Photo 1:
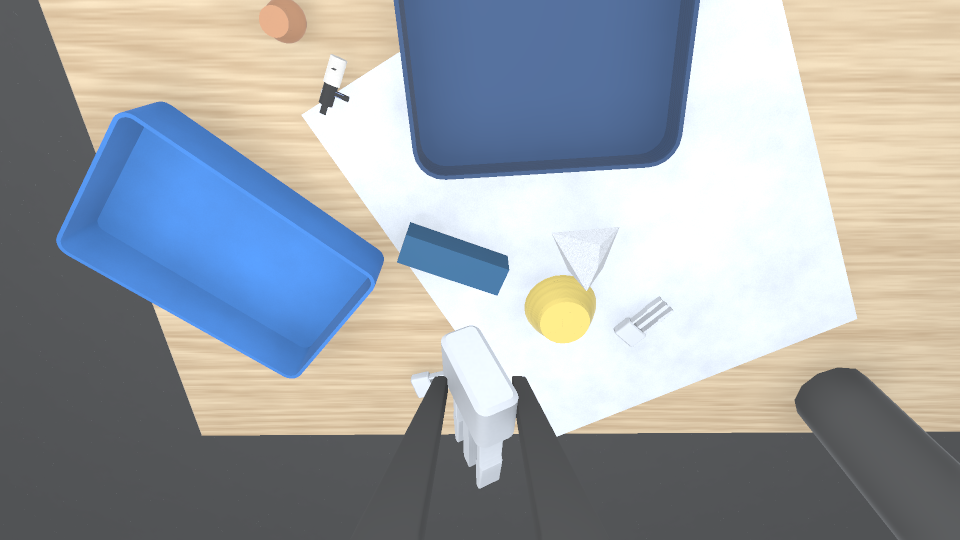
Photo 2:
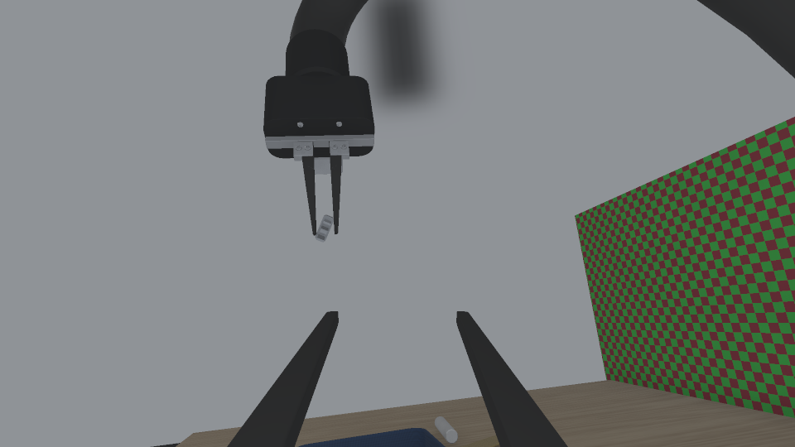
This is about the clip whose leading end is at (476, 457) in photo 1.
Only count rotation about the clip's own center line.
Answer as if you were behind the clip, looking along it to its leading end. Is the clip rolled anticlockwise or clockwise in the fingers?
anticlockwise

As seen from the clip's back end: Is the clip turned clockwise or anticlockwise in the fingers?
anticlockwise

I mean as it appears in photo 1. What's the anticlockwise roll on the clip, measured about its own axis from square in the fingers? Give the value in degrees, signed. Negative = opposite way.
25

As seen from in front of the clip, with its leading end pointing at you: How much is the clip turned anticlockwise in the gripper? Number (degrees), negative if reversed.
-25
